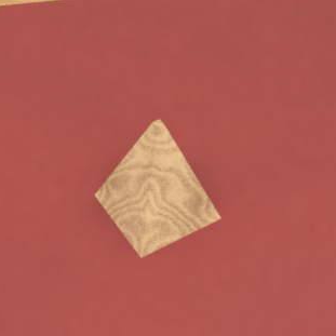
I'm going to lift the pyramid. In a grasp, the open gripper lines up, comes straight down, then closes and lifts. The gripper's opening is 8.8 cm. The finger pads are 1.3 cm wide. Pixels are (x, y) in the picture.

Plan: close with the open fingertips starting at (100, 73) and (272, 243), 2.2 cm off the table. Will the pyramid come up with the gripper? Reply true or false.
true
